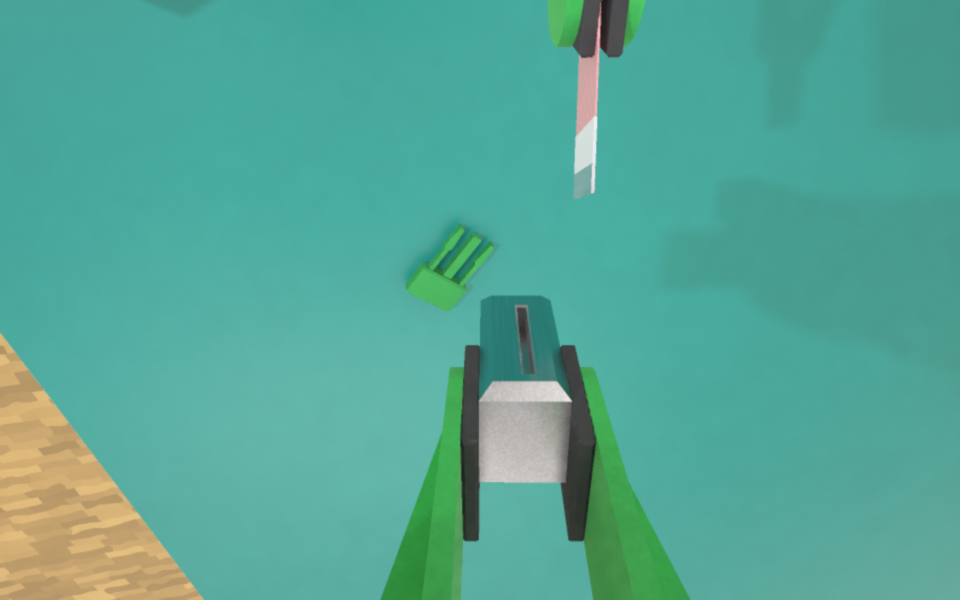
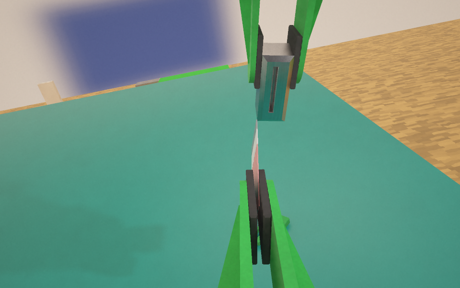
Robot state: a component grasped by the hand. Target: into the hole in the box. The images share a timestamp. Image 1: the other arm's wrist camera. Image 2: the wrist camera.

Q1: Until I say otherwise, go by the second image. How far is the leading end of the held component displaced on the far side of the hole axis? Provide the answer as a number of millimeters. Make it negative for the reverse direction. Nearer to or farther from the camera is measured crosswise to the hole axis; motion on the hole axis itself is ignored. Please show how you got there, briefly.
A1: The second image: tip at [254, 134], hole at [273, 90]
The first image: tip at [582, 196], hole at [524, 335]
Let g be the gap along the axis, d the offset away from the second image's camera, and s the offset to the right in the second image
s ≈ -10.2 mm
In the second image it looks 13.8 mm out along the axis: 0.48 g + 0.87 d + 0.08 s = 13.8
In the first image it looks 21.2 mm out along the axis: 0.87 g + 0.48 d - 0.15 s = 21.2
Solving: g = 19.2 mm, d = 6.2 mm
So: 6.2

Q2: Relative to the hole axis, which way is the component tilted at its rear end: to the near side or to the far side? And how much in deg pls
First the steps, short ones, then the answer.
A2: If it were straight, the component would be seen about 36° from end-on
It's seen about 56° from end-on
Its rear end leans 56 - 36 = 20° to the far side, so its tip points to the near side
So: 20° to the far side

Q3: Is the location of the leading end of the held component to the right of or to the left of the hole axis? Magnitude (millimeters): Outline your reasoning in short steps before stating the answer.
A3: Tip at [254, 134], hole at [273, 90]
Gap along the axis ≈ 19.4 mm
Pushed straight in, it lands at [251, 108]
Its miss has a component of 24.7 px left
Scale that way ≈ 2.42 px/mm
Offset = 24.7 / 2.42 = 10.2 mm
So: 10.2 mm left

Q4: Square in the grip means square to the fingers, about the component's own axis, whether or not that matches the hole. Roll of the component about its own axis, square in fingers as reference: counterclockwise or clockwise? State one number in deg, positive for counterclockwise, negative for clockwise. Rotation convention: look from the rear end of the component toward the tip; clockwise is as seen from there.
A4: -4

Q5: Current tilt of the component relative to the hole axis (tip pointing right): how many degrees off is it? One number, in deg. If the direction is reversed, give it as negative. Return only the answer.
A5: 5

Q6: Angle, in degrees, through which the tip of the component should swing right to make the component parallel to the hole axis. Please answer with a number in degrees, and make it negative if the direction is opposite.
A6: -5
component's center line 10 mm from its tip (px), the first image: [585, 128]
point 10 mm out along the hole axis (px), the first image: [526, 276]
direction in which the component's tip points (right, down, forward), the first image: [-0.02, 0.99, 0.12]
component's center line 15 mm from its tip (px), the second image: [254, 170]
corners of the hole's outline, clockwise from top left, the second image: [274, 67], [278, 67], [272, 112], [269, 112]
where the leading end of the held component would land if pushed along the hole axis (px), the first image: [574, 310]
